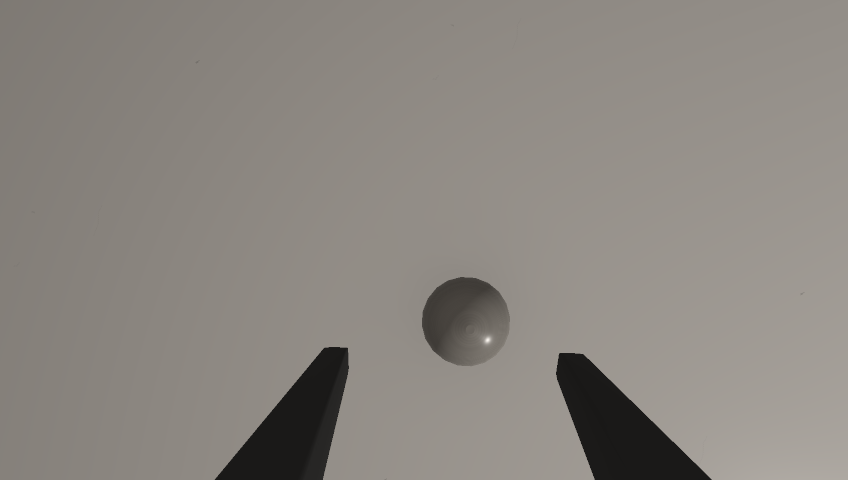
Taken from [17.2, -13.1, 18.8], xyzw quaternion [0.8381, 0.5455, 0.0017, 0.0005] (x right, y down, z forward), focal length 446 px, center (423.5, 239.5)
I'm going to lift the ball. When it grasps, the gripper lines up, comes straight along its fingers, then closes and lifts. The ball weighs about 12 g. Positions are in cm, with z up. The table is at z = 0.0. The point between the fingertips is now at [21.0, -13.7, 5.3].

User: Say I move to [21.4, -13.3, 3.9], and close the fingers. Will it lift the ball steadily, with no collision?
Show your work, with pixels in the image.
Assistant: Open fingertips: [373, 352] and [562, 357]
Their height above the table: 3.9 cm
Way in: clear.
Between the pads: nothing. They close 0.6 cm short of it.
Answer: No

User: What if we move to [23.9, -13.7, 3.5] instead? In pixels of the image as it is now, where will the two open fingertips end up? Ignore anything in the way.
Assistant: [392, 422] and [575, 426]

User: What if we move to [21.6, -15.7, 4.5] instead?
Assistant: [304, 392] and [500, 397]

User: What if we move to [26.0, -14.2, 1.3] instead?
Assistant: [406, 453] and [566, 457]

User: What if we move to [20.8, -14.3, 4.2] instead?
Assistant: [336, 352] and [529, 357]

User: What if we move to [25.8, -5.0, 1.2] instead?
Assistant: [616, 352] and [775, 356]

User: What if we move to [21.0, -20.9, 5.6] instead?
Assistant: [126, 458] and [339, 464]

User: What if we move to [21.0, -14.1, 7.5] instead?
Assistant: [319, 387] and [567, 393]
